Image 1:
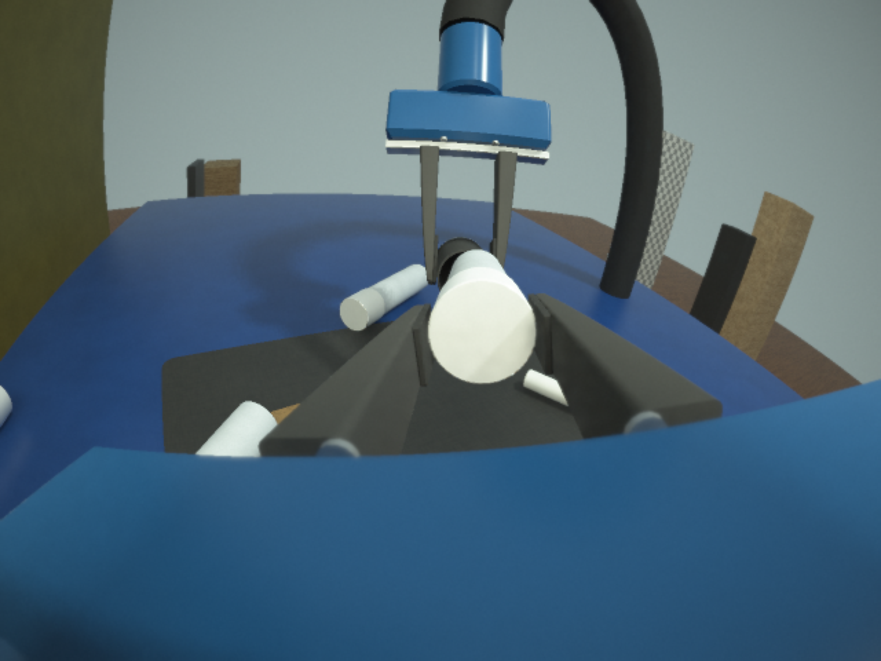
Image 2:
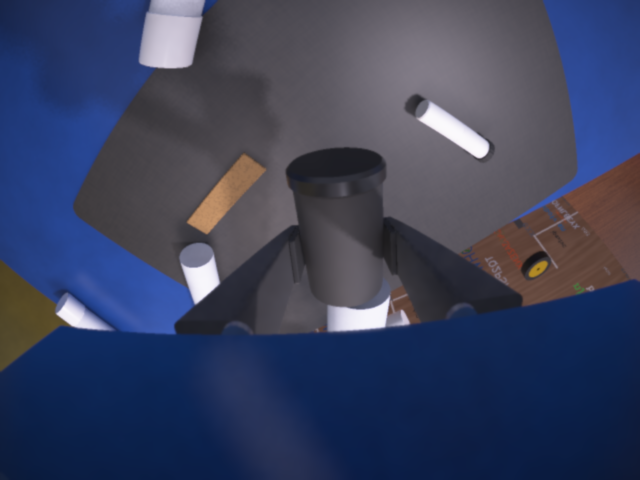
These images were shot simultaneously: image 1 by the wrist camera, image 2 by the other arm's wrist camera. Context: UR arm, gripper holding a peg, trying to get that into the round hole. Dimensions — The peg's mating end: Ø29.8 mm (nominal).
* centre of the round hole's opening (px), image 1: (466, 278)
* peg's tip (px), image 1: (476, 275)
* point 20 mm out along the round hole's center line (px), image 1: (469, 285)
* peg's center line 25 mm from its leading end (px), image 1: (477, 281)
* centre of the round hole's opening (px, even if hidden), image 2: (346, 281)
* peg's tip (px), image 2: (358, 288)
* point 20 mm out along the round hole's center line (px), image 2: (348, 310)
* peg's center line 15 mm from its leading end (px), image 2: (357, 310)
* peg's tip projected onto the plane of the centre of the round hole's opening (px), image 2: (358, 284)
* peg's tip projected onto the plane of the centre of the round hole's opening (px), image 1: (476, 274)
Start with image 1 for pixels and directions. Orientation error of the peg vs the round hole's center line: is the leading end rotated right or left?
right
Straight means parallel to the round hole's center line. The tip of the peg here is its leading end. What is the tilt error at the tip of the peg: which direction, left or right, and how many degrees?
Right, 5°
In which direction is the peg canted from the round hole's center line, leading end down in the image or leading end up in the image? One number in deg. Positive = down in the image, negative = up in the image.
3
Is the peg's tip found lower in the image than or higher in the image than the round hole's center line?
higher
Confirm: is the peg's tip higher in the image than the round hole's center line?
yes
